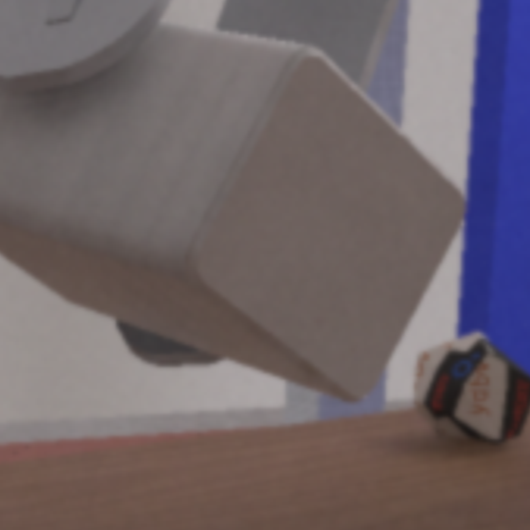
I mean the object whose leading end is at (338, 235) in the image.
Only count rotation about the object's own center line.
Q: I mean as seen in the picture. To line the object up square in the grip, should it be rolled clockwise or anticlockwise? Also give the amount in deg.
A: Clockwise, 21°
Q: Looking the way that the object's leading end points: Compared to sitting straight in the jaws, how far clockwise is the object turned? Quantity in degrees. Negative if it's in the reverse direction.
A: 21
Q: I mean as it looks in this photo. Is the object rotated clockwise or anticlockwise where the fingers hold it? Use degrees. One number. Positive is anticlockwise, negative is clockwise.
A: 21
